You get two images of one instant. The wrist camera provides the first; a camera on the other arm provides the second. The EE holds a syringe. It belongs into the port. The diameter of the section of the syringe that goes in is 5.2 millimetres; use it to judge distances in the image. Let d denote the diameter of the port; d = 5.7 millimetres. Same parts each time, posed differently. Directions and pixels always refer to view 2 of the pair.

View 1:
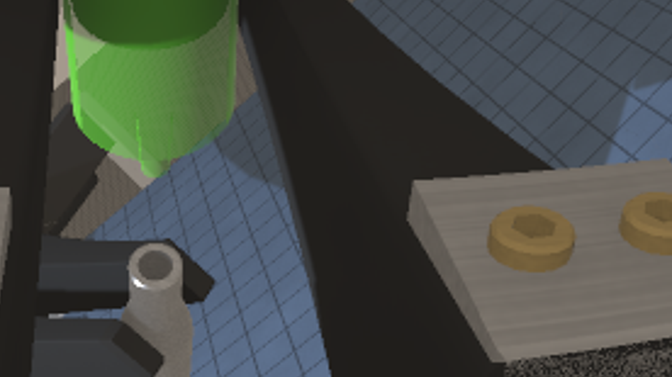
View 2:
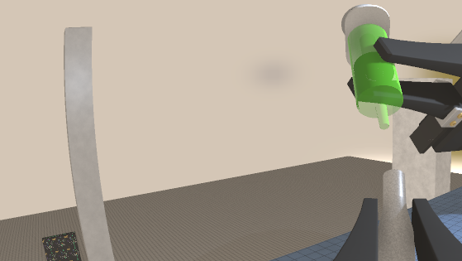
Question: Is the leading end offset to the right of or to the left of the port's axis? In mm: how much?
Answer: 3.3 mm left

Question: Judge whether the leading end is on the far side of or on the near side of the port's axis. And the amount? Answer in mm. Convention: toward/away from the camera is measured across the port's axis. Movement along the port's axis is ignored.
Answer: 2.0 mm to the near side

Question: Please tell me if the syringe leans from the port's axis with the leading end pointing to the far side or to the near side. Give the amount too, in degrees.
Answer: 5 degrees to the far side

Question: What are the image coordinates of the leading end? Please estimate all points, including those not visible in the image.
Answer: (384, 126)

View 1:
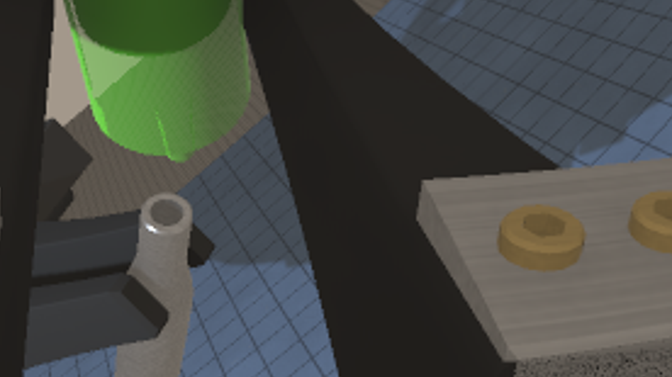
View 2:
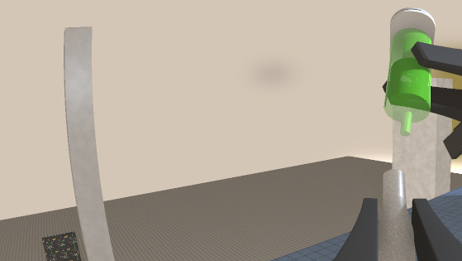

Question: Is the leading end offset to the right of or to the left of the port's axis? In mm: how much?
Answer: 5.5 mm right

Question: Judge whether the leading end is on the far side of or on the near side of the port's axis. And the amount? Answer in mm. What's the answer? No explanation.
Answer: 4.2 mm to the far side

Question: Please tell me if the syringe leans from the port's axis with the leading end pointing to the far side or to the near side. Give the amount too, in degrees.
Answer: 7 degrees to the far side

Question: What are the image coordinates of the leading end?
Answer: (404, 133)

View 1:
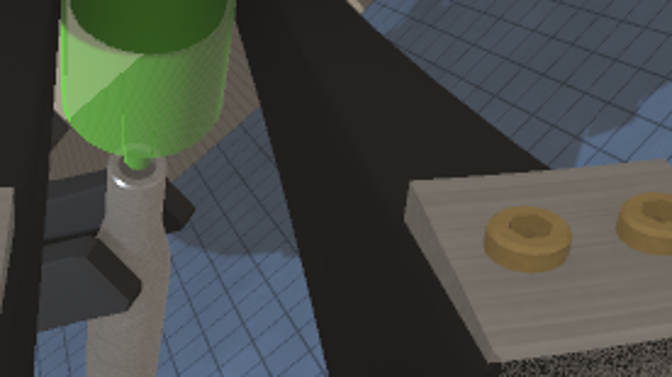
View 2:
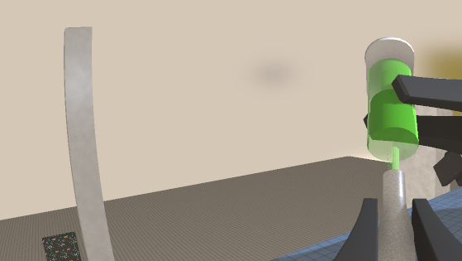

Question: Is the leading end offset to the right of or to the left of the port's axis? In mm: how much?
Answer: 0.0 mm

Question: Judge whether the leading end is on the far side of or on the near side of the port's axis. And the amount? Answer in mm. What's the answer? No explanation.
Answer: 0.0 mm

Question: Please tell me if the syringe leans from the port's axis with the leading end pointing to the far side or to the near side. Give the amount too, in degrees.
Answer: 0 degrees

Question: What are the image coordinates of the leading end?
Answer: (393, 172)

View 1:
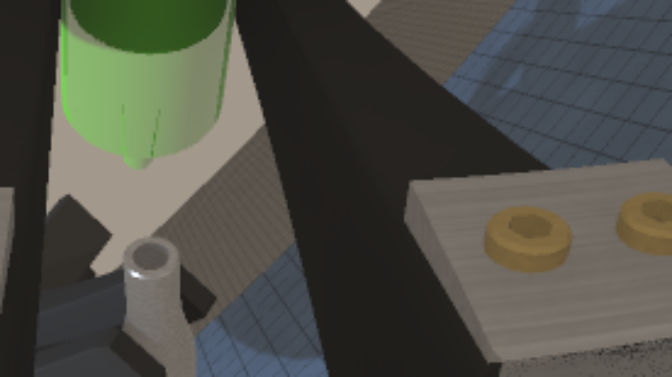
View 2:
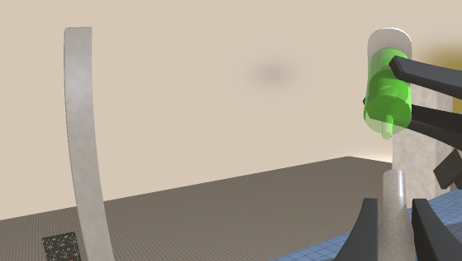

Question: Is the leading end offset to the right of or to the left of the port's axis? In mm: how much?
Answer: 2.5 mm left

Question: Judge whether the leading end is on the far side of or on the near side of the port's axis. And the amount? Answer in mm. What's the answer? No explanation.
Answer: 2.9 mm to the near side

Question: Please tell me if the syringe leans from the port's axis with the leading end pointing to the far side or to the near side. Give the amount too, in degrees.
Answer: 8 degrees to the near side

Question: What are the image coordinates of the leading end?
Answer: (386, 135)

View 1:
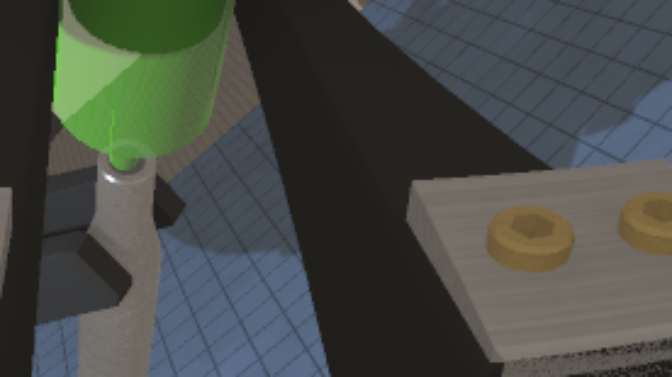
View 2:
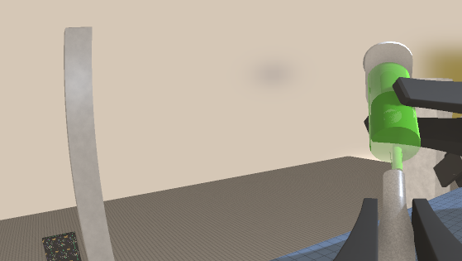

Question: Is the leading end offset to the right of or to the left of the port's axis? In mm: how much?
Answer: 1.5 mm right

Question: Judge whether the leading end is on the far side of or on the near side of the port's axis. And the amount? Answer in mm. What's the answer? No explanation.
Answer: 0.3 mm to the far side

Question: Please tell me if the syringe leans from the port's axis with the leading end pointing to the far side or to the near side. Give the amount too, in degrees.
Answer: 3 degrees to the near side

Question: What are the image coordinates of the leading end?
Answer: (397, 171)

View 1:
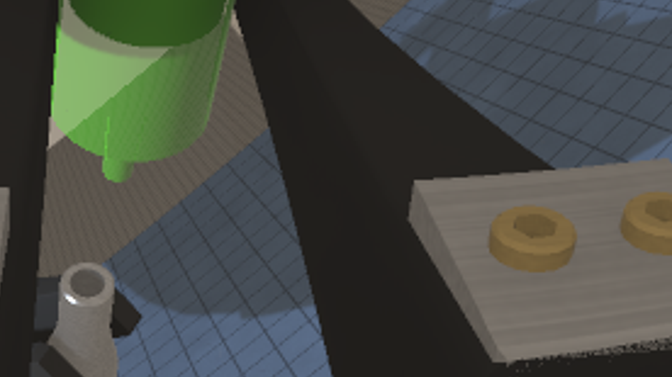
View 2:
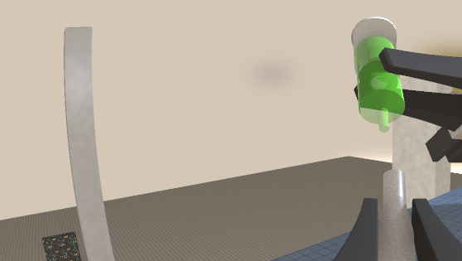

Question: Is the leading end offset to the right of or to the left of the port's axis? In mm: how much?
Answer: 3.5 mm left

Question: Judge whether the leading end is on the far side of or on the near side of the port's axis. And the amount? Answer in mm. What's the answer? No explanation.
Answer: 1.3 mm to the far side

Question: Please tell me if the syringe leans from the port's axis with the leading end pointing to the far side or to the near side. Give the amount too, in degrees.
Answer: 1 degree to the near side

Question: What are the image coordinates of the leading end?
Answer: (384, 129)
